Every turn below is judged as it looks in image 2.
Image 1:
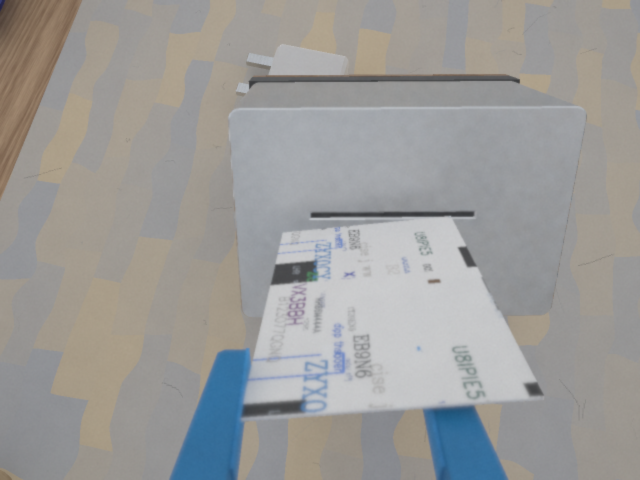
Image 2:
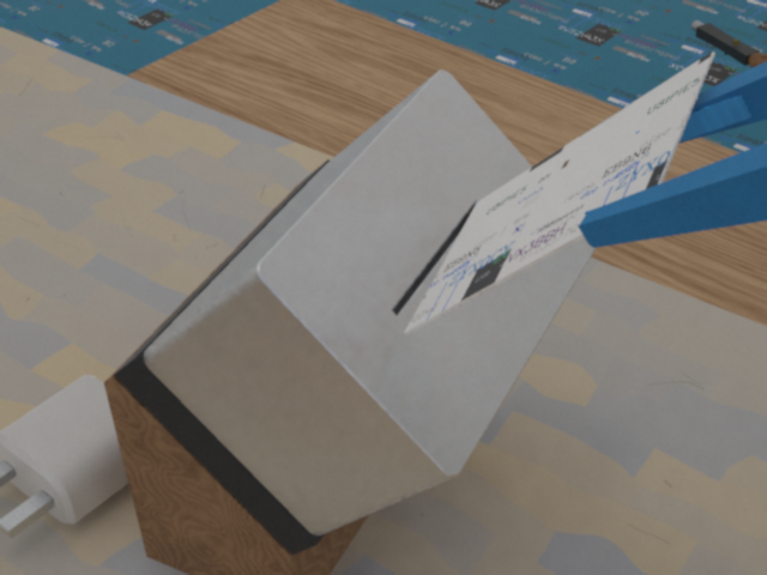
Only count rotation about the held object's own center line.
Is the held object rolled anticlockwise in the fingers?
Yes
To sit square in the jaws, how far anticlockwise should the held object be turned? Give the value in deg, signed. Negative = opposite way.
-7
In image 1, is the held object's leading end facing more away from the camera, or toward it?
Away
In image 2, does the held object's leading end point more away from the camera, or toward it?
Away
